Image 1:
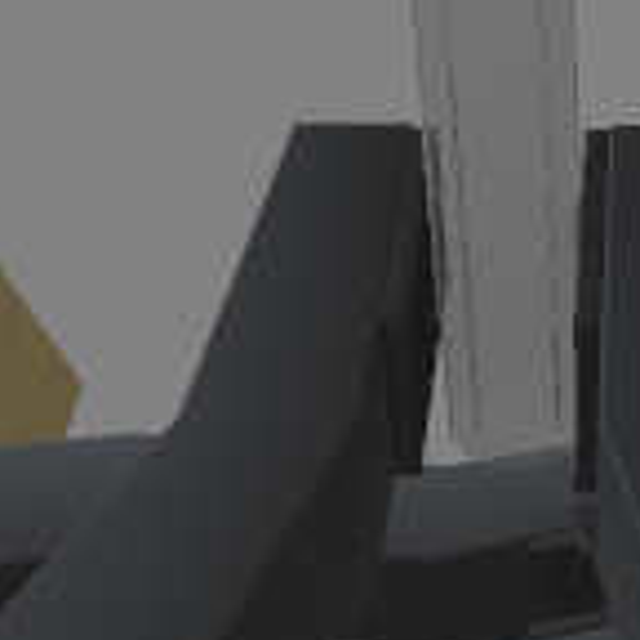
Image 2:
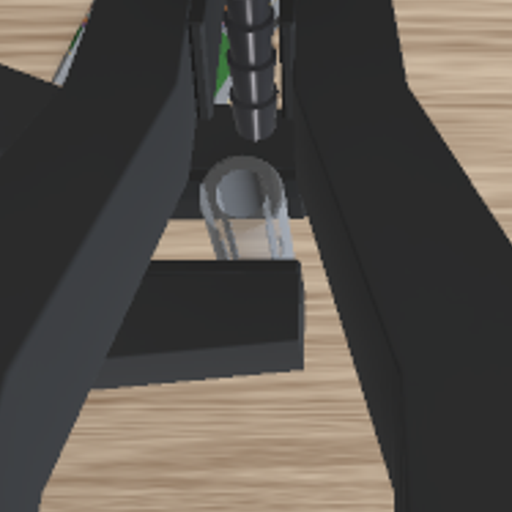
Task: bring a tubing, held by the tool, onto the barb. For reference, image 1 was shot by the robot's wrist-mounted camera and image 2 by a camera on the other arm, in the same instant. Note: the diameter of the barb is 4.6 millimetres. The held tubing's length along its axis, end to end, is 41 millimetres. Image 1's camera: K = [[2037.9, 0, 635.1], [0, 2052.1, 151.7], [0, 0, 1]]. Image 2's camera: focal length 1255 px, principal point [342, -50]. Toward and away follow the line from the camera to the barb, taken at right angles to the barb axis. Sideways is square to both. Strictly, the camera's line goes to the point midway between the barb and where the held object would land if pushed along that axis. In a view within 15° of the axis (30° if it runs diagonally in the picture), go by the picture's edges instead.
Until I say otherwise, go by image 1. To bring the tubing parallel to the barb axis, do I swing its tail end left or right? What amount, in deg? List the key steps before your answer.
Leading end at [518, 422]
20 mm back along its center line: [501, 148]
If it were straight, that would be at [387, 168]
The difference has a component of 110.6 px right
At about 18.76 px/mm, that's 110.6 / 18.76 = 5.9 mm
Its tail end leans asin(5.9 / 20) = 17° that way, so its leading end points left
=> 17° left

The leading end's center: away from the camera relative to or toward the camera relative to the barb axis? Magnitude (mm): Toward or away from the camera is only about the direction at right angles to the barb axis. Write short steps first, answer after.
Image 1: leading end at [518, 422], barb at [588, 481]
Image 2: leading end at [241, 193], barb at [255, 126]
Let g be the gap along the axis, d the offset away from image 1's camera, and s the offset to the right in image 1
s ≈ -2.2 mm
In image 1 it looks 4.9 mm out along the axis: 0.73 g + 0.68 d + 0.01 s = 4.9
In image 2 it looks -1.8 mm across the axis (right is positive): 0.89 d + 0.46 s = -1.8
Solving: g = 7.6 mm, d = -0.9 mm
=> 0.9 mm toward
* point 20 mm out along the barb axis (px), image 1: [470, 244]
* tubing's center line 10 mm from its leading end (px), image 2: [249, 230]
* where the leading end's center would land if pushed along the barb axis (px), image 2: [237, 139]
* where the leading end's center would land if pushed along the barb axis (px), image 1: [562, 507]
